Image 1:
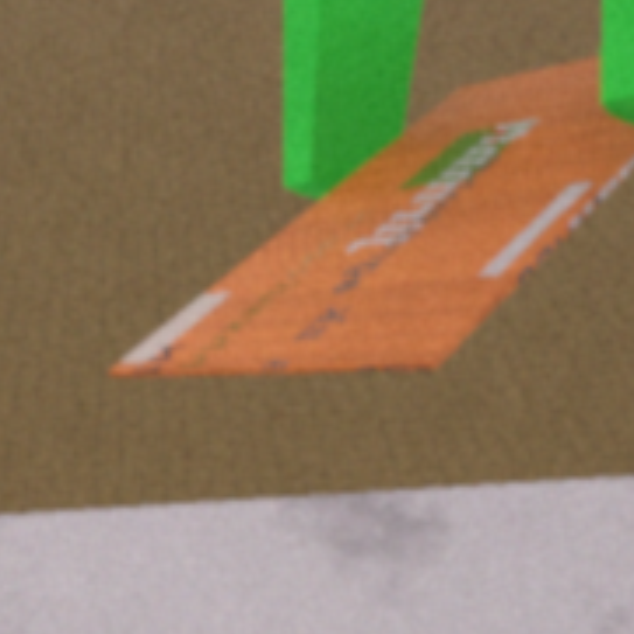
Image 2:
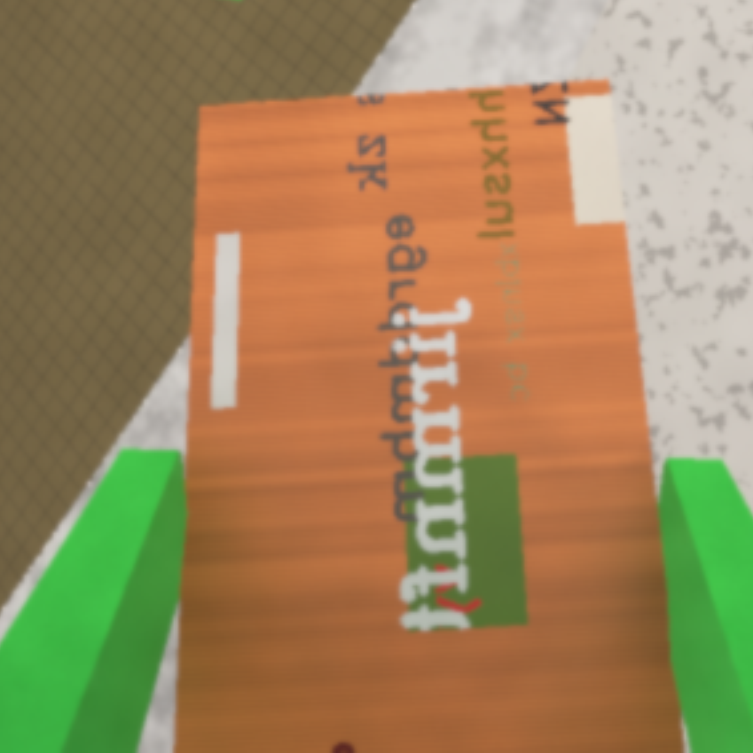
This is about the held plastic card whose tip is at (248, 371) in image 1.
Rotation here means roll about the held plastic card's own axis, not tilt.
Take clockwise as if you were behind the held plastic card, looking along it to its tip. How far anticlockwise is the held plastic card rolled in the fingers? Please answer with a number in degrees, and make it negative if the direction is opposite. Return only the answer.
+5
